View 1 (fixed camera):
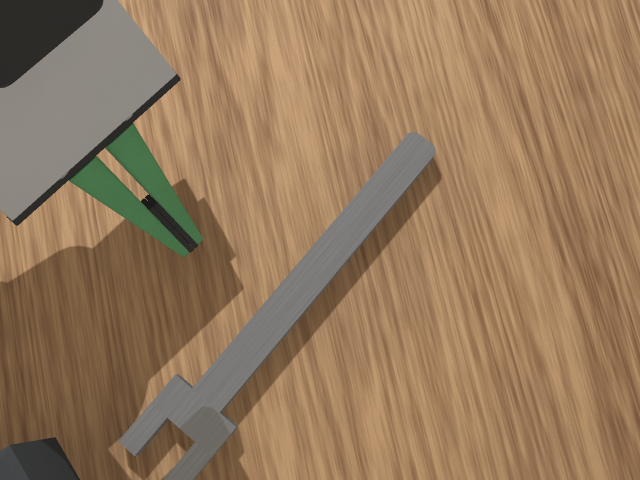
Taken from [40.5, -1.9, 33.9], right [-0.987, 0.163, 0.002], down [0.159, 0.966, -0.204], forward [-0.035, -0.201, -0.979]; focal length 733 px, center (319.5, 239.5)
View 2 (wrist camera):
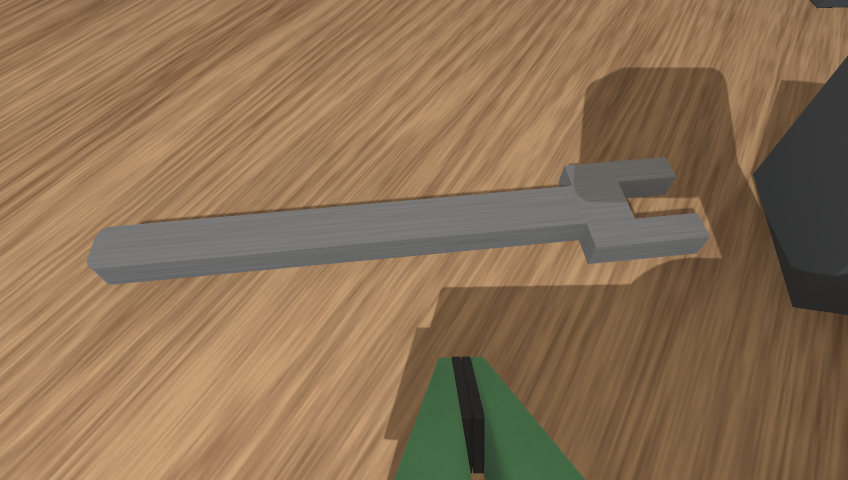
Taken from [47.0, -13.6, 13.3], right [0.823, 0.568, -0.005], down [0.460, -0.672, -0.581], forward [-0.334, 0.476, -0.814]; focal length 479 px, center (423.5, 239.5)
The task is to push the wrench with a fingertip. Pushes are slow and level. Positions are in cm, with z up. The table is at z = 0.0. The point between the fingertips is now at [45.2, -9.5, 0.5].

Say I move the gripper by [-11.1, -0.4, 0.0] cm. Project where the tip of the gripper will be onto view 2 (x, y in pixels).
[181, 209]

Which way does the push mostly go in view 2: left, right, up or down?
left

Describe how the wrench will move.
It slides, and turns clockwise by about 10° (seen from above).

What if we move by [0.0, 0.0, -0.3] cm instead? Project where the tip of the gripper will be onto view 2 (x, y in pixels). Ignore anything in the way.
[460, 383]

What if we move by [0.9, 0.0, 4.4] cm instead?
[515, 327]

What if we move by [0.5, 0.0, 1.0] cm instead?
[479, 377]
